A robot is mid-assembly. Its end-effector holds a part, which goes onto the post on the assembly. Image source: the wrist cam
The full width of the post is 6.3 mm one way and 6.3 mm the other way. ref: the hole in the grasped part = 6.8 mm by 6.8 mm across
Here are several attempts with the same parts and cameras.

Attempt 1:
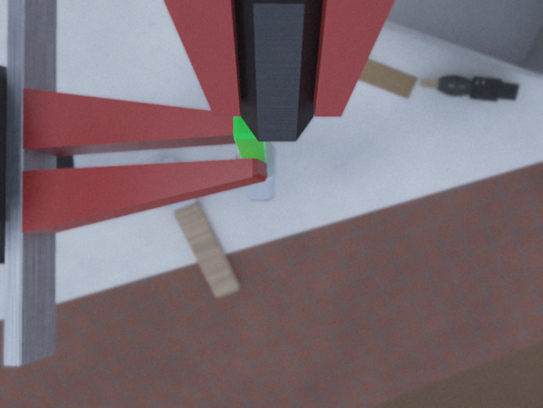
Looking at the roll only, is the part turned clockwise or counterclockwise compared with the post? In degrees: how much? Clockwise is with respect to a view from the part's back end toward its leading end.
1.6° clockwise
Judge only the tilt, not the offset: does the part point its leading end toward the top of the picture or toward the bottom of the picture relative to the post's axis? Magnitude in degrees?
28.5° down
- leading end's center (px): [277, 117]
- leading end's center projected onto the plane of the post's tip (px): [277, 121]

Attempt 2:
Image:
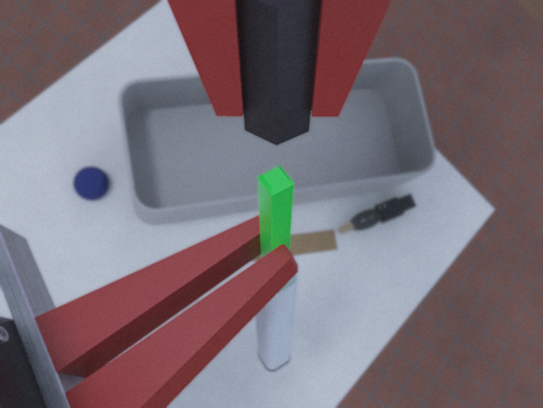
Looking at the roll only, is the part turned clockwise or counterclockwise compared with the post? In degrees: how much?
3.5° clockwise
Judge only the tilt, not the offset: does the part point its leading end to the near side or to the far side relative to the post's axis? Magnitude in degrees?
0.0°
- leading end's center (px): [277, 117]
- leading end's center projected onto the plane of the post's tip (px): [276, 172]

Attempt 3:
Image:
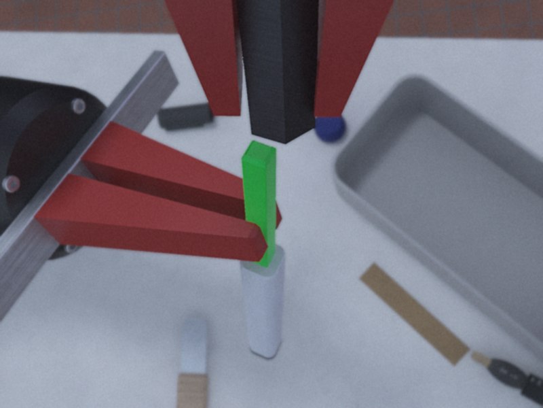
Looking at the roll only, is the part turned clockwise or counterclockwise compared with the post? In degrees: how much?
0.3° counterclockwise
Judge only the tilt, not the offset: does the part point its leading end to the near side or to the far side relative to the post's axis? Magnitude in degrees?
4.9° to the near side
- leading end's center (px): [281, 119]
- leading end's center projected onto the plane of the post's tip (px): [280, 160]

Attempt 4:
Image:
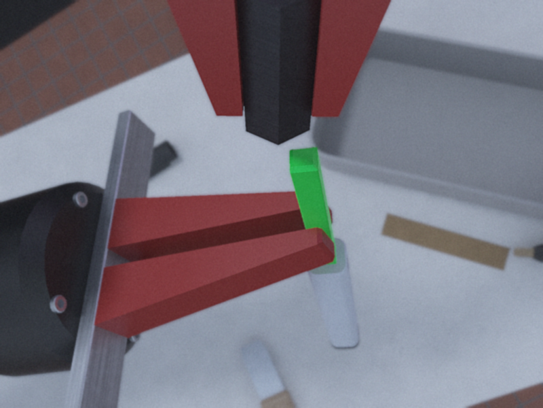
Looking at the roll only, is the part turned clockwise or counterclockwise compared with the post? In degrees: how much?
28.4° clockwise
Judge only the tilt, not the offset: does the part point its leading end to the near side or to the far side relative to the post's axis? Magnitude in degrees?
0.7° to the near side
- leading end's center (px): [277, 117]
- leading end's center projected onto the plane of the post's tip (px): [286, 150]

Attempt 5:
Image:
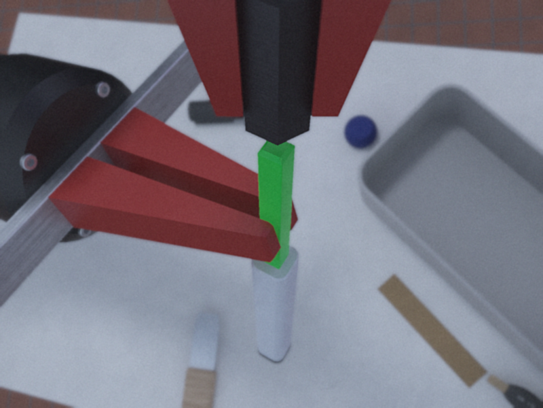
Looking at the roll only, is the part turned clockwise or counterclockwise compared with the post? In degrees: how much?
0.0°
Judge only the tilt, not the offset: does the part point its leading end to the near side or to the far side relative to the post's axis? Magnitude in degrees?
0.2° to the far side
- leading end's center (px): [277, 117]
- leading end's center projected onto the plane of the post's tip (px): [276, 147]
